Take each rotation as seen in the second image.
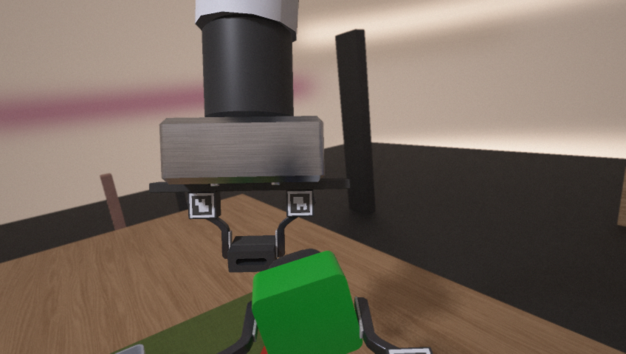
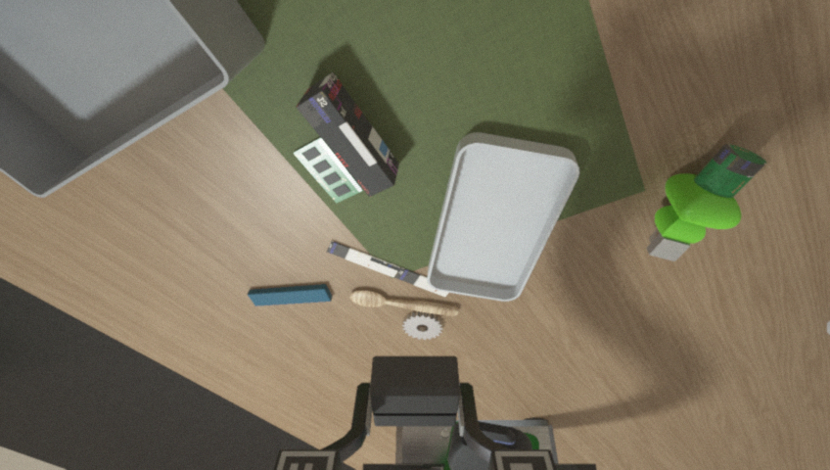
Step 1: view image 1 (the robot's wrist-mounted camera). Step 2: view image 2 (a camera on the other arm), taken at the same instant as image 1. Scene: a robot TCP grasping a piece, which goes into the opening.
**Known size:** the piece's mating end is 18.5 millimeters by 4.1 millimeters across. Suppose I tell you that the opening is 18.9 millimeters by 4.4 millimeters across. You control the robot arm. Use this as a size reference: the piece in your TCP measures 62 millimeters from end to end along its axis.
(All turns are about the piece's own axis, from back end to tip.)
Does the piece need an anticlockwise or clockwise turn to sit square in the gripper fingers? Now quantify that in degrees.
Anticlockwise, 14 deg
